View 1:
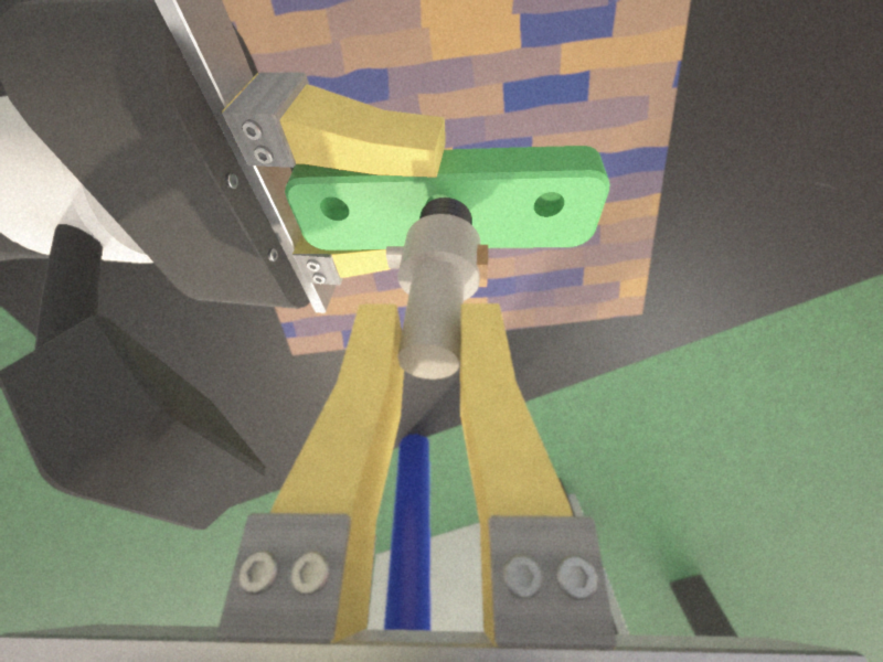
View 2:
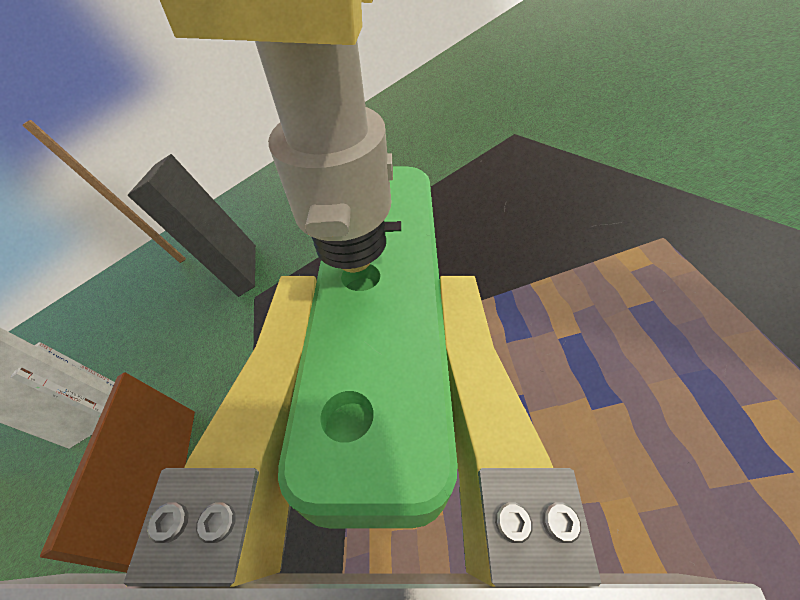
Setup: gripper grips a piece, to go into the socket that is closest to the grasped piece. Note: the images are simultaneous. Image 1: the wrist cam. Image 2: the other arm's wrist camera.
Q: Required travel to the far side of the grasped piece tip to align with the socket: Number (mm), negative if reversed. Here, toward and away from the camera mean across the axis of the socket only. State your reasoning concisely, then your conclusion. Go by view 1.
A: View 1: tip at (447, 209), socket at (439, 207)
View 2: tip at (354, 260), socket at (360, 276)
Let g be the gap along the axis, d the offset away from view 1's camera, and s the offset to the right in view 1
s ≈ 2.6 mm
In view 1 it looks 0.6 mm out along the axis: 0.61 g + 0.79 d - 0.01 s = 0.6
In view 2 it looks 4.4 mm out along the axis: 0.7 g - 0.18 d + 0.69 s = 4.4
Solving: g = 3.3 mm, d = -1.7 mm
=> 1.7
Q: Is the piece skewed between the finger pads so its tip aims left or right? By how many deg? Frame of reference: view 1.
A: right, 4 degrees
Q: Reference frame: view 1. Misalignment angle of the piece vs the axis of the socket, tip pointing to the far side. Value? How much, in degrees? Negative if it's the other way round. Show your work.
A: If it were straight, the piece would be seen about 38° from end-on
It's seen about 35° from end-on
Its tail end leans 38 - 35 = 3° to the near side, so its tip points to the far side
=> 3
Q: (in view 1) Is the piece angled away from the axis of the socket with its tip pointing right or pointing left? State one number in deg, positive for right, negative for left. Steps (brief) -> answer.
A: Tip at (447, 209)
50 mm back along its center line: (433, 322)
If it were straight, that would be at (441, 328)
The difference has a component of 8.8 px left
At about 3.74 px/mm, that's 8.8 / 3.74 = 2.4 mm
Its tail end leans asin(2.4 / 50) = 3° that way, so its tip points right
=> 3
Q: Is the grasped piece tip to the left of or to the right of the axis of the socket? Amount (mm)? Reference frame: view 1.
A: right, 2.6 mm
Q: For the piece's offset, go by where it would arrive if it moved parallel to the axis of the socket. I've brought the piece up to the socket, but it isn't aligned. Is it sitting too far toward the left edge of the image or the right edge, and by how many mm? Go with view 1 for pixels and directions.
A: The right edge, 2.6 mm
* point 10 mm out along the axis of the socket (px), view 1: (438, 226)
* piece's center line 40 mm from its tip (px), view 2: (320, 98)
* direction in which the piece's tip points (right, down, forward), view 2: [0.05, 0.61, 0.79]
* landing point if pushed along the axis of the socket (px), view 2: (356, 268)
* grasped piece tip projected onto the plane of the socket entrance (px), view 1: (447, 203)
